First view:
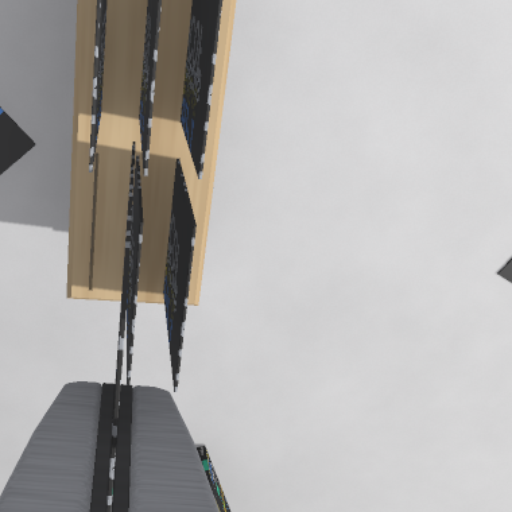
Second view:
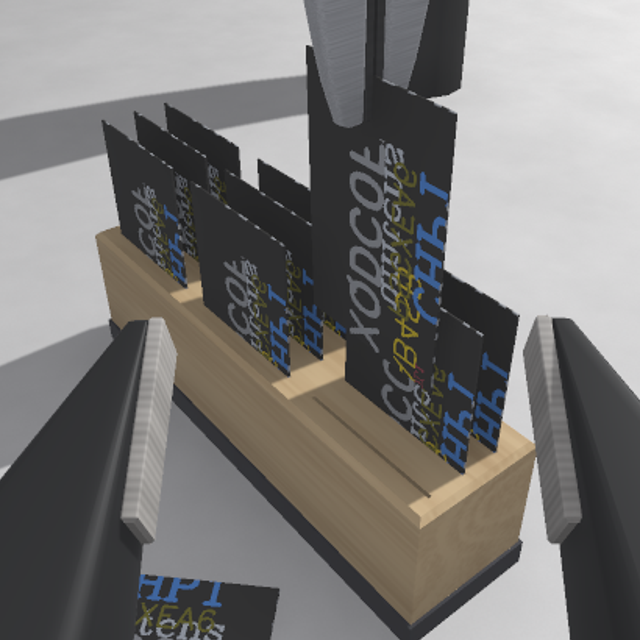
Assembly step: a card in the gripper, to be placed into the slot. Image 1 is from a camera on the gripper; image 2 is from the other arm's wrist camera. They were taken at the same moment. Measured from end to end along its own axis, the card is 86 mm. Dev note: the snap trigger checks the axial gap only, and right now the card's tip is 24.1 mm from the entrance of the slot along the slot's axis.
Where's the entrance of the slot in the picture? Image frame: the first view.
[93, 224]

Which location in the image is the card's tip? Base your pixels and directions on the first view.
[128, 222]

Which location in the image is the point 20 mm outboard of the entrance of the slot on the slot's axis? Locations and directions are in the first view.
[90, 252]

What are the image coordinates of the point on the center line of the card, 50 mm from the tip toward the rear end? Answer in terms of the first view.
[121, 321]

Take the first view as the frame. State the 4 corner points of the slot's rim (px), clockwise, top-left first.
[95, 155], [99, 156], [92, 288], [88, 288]

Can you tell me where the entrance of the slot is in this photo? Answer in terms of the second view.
[367, 443]

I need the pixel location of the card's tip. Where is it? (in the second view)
[369, 346]

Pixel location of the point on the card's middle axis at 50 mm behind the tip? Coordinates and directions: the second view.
[372, 205]

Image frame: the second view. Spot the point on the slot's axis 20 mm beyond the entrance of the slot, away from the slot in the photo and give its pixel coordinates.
[369, 394]

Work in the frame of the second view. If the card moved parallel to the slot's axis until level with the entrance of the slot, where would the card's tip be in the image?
[367, 404]

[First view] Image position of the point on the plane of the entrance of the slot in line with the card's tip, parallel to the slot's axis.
[127, 192]

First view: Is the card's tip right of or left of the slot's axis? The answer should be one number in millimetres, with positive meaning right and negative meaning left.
11.5

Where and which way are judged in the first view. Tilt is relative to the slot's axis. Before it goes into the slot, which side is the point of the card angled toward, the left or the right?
It's angled toward the right.

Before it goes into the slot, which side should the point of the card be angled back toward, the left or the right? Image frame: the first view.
It should be angled back toward the left.

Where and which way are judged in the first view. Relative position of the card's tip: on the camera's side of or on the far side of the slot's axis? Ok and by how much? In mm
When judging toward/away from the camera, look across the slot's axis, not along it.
camera's side, 13.3 mm

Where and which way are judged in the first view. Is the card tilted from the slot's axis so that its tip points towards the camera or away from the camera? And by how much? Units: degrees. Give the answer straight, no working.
towards, 1°

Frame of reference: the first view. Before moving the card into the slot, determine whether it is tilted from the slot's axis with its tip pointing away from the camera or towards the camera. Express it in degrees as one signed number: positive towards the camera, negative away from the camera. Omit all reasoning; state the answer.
1
